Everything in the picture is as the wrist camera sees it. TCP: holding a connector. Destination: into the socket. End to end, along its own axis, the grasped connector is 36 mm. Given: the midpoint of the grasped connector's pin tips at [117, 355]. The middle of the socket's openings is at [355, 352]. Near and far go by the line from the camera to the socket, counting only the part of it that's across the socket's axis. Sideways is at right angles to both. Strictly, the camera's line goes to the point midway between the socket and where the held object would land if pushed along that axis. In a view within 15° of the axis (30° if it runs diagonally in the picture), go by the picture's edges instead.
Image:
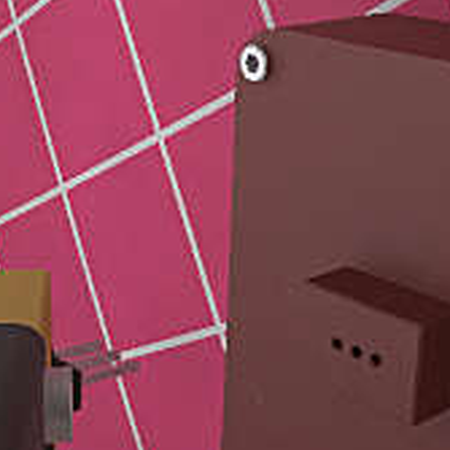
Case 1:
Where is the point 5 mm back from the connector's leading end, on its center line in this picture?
[80, 364]
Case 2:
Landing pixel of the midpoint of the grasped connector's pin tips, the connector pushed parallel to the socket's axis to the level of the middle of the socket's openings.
[346, 281]
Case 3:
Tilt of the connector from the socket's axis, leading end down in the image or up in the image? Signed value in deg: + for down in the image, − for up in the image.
1
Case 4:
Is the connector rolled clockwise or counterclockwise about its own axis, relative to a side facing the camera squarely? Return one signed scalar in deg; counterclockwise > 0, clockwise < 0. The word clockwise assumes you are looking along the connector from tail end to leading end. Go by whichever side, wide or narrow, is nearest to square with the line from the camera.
-28
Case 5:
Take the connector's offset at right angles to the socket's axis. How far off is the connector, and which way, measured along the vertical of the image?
9.3 mm toward the top
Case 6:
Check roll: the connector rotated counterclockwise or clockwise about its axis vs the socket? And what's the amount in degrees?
counterclockwise, 2 deg
